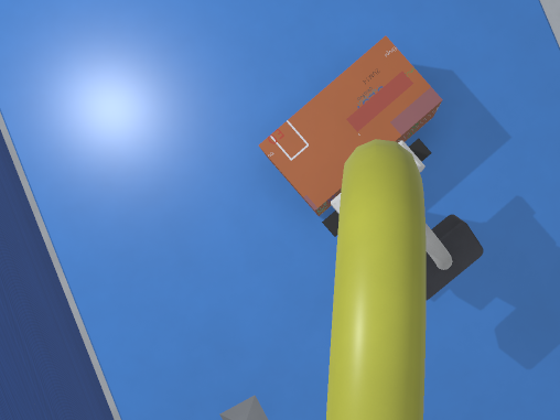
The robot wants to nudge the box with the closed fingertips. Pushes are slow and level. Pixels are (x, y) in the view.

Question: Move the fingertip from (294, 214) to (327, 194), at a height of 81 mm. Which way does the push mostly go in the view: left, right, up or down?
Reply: right

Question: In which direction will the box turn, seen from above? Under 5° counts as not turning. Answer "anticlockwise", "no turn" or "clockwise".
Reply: anticlockwise
